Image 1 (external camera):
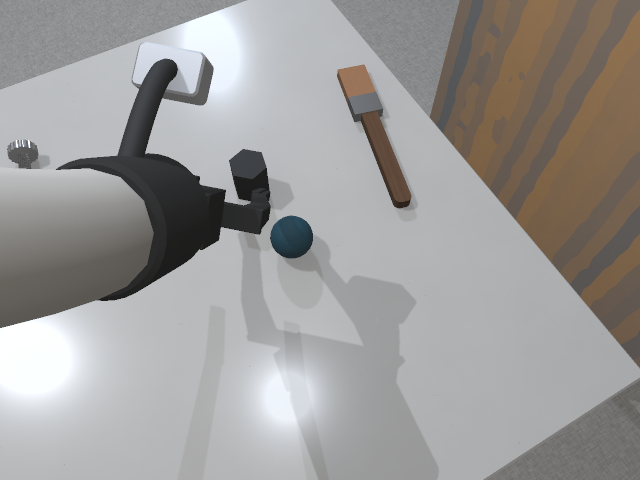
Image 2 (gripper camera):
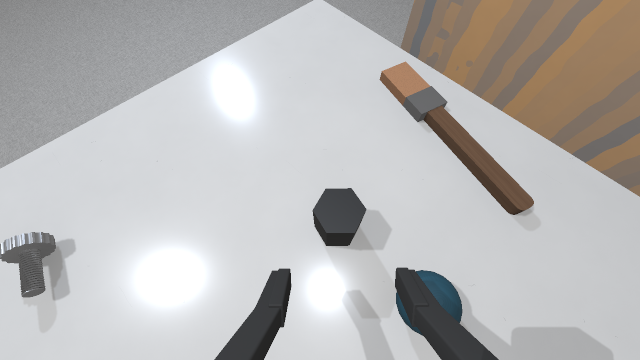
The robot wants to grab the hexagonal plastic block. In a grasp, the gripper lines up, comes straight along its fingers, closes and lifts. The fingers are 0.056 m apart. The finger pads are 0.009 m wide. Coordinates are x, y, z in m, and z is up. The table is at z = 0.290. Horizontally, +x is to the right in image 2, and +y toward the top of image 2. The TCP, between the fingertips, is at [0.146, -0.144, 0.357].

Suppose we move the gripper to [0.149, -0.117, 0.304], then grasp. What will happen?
A finger catches its edge, and pushes it aside.

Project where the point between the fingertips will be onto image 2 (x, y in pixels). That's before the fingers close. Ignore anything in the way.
[340, 246]

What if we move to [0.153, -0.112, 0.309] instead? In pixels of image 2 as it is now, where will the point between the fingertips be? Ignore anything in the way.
[346, 239]

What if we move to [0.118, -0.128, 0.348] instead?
[294, 249]
